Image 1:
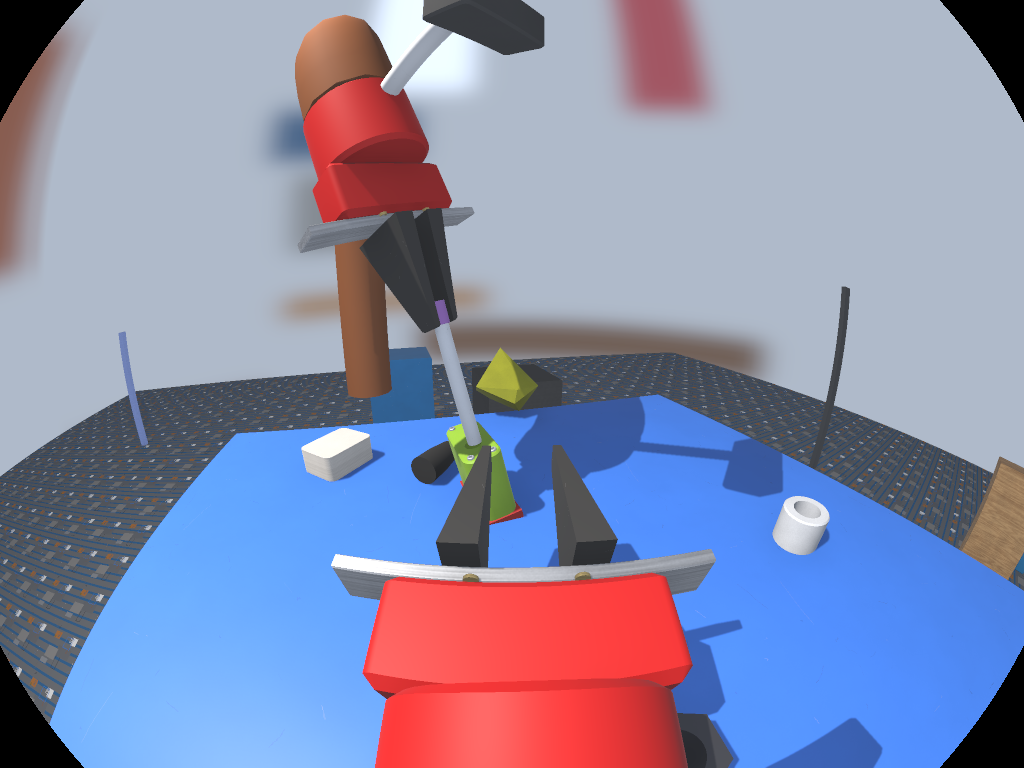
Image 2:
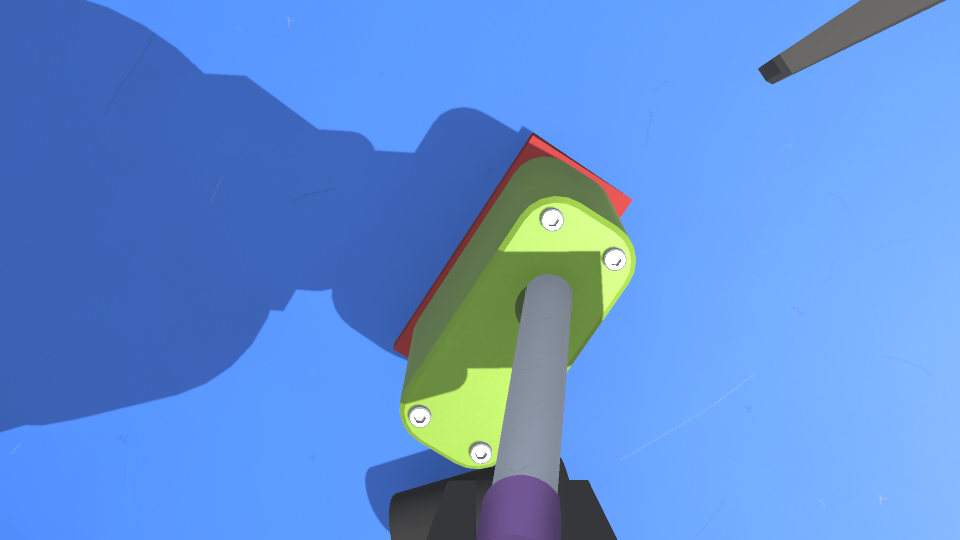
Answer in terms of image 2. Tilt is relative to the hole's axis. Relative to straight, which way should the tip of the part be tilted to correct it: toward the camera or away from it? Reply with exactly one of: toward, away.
away
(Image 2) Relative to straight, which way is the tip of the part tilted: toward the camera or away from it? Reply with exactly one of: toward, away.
toward
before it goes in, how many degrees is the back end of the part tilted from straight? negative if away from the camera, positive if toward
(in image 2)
-5.6°
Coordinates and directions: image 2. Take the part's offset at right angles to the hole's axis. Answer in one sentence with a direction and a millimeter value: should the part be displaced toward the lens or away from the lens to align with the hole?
It should be displaced 3.4 mm away from the lens.
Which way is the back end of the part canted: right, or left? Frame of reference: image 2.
It's canted left.
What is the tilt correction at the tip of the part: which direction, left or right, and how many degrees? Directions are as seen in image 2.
Left, 6.6°
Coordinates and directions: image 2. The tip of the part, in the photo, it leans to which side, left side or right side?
right
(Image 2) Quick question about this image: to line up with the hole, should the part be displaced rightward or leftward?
It should be displaced leftward.
